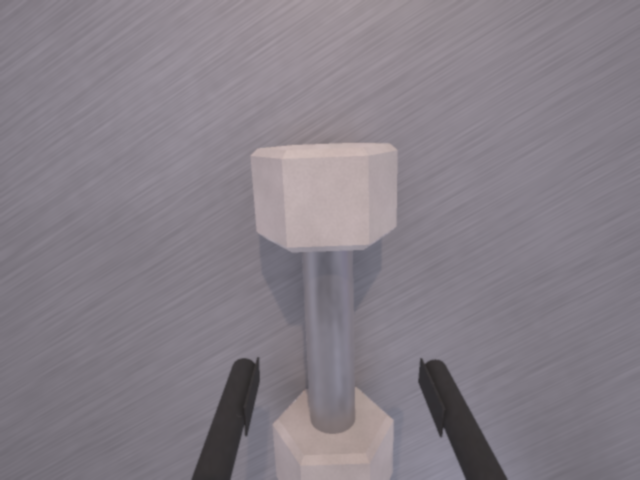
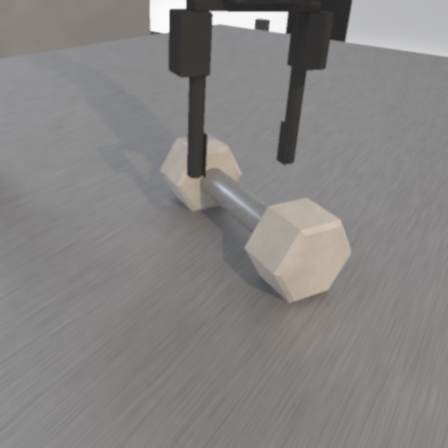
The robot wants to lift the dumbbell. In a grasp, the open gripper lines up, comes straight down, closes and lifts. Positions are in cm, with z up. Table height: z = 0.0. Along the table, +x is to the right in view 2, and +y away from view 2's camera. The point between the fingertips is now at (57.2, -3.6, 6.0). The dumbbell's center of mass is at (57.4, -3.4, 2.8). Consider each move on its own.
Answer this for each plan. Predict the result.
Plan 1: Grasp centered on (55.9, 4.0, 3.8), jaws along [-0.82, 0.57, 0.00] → It slips out of the fingers as they lift.
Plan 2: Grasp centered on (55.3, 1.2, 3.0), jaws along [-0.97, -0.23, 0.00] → A finger hits the dumbbell on the way in.
